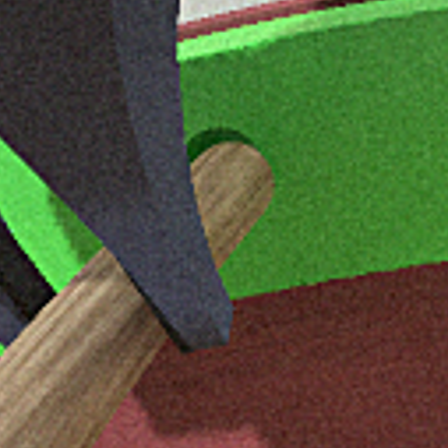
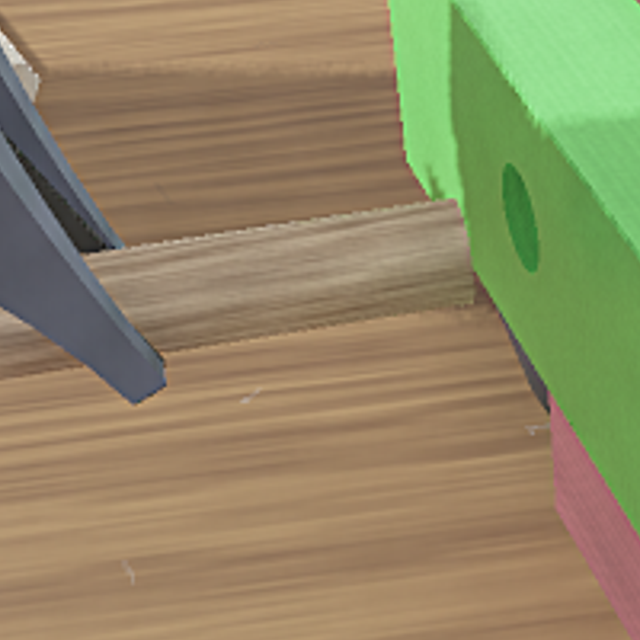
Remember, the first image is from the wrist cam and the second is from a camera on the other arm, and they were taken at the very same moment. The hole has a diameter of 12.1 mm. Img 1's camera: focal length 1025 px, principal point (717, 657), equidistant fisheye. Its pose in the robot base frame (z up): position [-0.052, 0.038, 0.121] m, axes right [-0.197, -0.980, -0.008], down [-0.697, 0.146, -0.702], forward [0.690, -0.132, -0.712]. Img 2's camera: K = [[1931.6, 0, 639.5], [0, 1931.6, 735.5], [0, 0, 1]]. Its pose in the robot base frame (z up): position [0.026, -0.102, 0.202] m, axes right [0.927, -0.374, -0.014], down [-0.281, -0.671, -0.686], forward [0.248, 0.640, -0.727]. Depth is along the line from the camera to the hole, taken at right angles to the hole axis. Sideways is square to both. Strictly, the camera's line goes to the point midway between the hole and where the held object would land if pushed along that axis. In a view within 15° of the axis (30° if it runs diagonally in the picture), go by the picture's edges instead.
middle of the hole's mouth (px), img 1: (219, 171)
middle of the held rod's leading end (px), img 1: (232, 184)
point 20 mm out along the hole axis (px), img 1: (181, 223)
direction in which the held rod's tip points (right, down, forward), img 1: [-0.09, -0.70, 0.71]
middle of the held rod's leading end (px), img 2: (462, 251)
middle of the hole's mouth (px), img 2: (520, 218)
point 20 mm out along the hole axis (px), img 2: (345, 258)
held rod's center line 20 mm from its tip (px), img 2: (278, 280)
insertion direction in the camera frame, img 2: [0.93, -0.28, 0.25]
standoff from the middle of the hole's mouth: 7.9 mm
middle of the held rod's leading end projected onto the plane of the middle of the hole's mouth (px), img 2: (531, 235)
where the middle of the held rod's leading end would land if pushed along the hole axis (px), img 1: (244, 165)

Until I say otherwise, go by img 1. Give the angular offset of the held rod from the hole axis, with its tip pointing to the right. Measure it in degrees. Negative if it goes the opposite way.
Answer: 4.6
